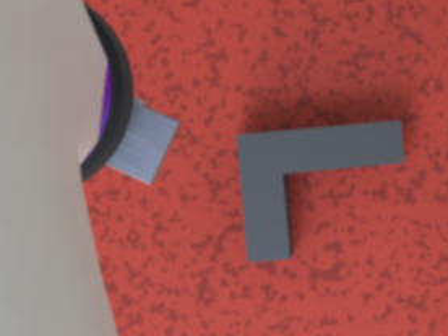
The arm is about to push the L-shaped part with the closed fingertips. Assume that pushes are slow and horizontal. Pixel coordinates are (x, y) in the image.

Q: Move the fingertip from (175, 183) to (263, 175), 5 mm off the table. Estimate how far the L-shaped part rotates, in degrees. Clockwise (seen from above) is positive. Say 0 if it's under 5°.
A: 0
